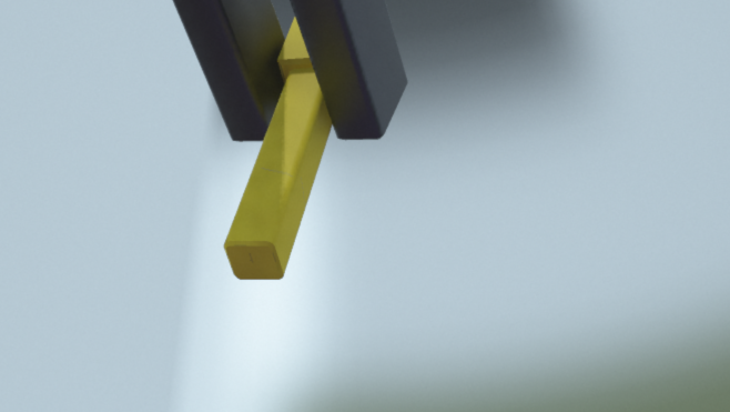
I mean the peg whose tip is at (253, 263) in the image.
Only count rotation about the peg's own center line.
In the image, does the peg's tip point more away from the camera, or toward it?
Toward
